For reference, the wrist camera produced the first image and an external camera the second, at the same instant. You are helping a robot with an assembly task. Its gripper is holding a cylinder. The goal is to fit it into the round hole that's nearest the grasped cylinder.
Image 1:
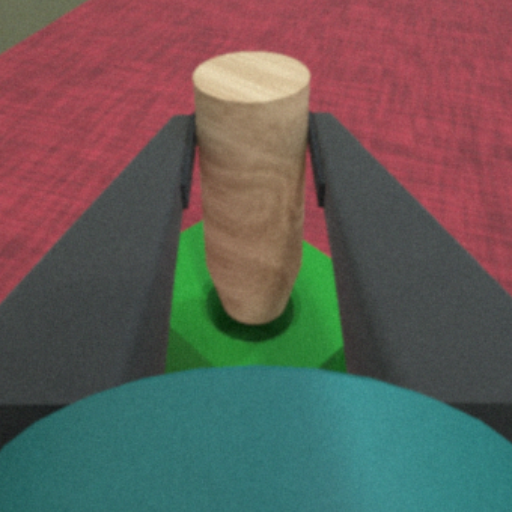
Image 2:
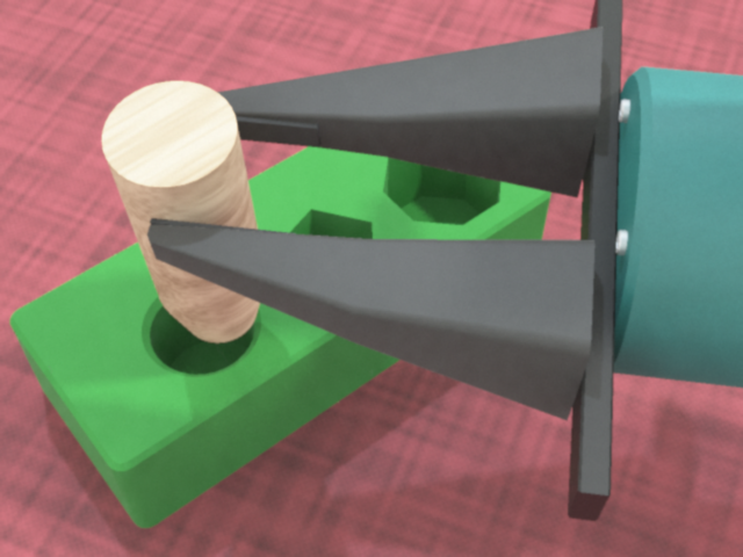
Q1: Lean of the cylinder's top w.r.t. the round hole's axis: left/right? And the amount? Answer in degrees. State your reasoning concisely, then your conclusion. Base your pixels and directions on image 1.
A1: Tip at [254, 298]
50 mm back along its center line: [252, 168]
If it were straight, that would be at [269, 169]
The difference has a component of 17.2 px left
At about 3.65 px/mm, that's 17.2 / 3.65 = 4.7 mm
Its top leans asin(4.7 / 50) = 5° that way, so its tip points right
So: left, 5°
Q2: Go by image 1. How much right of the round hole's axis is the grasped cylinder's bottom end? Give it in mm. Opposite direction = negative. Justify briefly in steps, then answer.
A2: Tip at [254, 298], round hole at [250, 301]
Gap along the axis ≈ 8.2 mm
Pushed straight in, it lands at [252, 316]
Its miss has a component of 3.5 px right
Scale that way ≈ 3.04 px/mm
Offset = 3.5 / 3.04 = 1.2 mm
So: 1.2
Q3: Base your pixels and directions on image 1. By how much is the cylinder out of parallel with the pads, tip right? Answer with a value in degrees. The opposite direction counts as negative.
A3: 0
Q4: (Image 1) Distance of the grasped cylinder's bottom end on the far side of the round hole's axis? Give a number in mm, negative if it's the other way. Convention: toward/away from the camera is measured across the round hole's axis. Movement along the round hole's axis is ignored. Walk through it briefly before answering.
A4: Image 1: tip at [254, 298], round hole at [250, 301]
Image 2: tip at [220, 310], round hole at [201, 325]
Let g be the gap along the axis, d the offset away from image 1's camera, and s the offset to the right in image 1
s ≈ 1.1 mm
In image 1 it looks 0.9 mm out along the axis: 0.69 g + 0.73 d = 0.9
In image 2 it looks 6.1 mm across the axis (right is positive): -0.87 d + 0.5 s = 6.1
Solving: g = 8.1 mm, d = -6.4 mm
So: -6.4
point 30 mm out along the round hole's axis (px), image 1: [258, 232]
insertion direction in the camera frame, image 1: [-0.07, 0.85, 0.52]
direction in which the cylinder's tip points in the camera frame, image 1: [0.03, 0.86, 0.52]
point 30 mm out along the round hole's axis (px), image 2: [186, 261]
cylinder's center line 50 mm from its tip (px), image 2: [191, 207]
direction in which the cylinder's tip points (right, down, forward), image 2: [0.02, 0.52, 0.86]
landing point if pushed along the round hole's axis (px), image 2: [224, 326]
